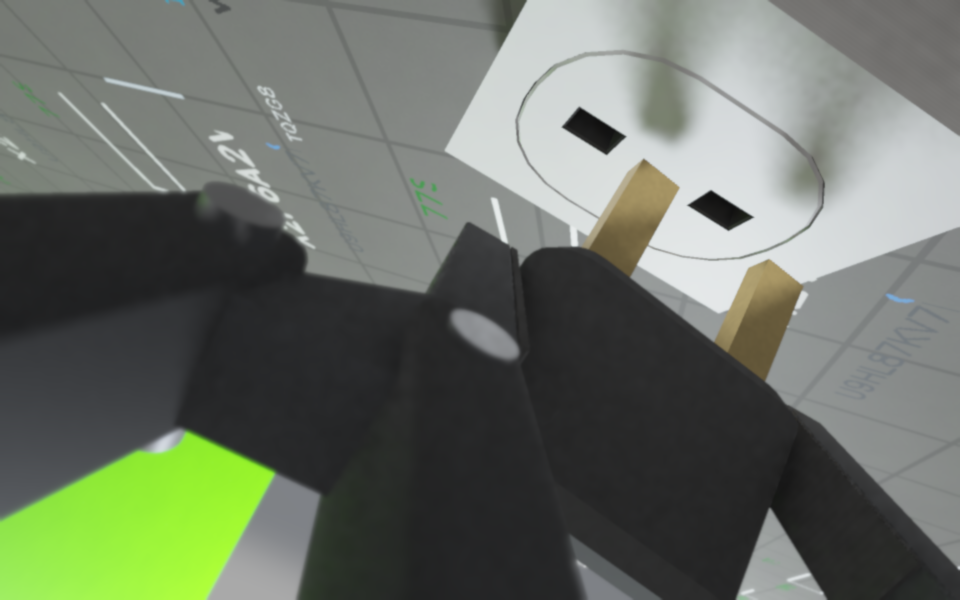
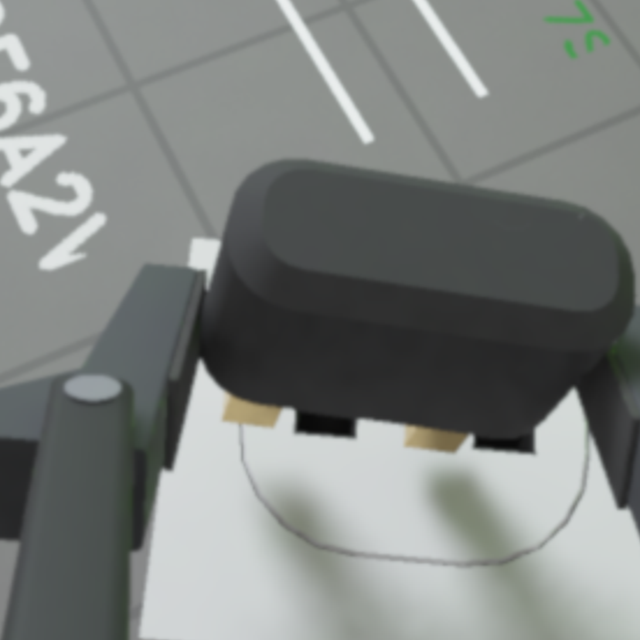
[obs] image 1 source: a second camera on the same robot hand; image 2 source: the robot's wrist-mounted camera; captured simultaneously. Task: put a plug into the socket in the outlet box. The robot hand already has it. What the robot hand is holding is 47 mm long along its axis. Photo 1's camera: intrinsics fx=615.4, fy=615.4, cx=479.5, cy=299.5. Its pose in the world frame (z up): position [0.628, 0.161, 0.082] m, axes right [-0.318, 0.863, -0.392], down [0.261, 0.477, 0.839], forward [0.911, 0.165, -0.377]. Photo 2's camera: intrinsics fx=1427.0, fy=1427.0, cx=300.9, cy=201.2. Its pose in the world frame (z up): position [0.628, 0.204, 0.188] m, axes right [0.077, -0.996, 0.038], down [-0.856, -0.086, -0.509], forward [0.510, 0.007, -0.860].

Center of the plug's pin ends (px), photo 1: (716, 226)
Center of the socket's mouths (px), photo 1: (657, 172)
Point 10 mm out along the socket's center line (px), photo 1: (637, 228)
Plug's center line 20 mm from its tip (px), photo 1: (658, 341)
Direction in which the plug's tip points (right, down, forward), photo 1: [0.51, -0.76, 0.40]
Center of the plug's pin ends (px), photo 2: (339, 423)
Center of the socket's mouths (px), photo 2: (415, 423)
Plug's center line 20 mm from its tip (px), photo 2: (377, 356)
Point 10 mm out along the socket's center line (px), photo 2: (424, 391)
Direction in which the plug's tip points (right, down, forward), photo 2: [-0.18, 0.49, 0.85]
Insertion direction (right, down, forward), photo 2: [-0.04, 0.51, 0.86]
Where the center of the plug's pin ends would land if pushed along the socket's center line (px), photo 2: (336, 438)
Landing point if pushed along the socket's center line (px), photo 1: (725, 197)

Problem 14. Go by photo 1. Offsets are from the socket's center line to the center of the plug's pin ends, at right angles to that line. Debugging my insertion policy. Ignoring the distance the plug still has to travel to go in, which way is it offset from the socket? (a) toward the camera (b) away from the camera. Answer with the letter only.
b

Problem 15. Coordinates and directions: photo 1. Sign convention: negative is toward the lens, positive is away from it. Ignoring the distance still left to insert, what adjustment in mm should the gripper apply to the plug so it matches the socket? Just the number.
-1.6

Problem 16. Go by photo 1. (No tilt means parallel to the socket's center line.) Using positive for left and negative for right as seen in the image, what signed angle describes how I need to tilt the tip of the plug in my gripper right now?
7°

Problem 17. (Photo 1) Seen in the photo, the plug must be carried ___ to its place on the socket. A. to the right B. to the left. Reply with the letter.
B

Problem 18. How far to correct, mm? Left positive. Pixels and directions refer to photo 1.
9.8 mm

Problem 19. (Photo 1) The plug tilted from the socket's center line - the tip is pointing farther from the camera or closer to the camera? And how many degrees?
4° farther

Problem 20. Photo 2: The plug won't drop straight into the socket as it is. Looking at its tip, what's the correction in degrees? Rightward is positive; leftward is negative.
+8°

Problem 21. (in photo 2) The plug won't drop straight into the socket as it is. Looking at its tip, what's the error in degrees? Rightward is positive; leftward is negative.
-8°
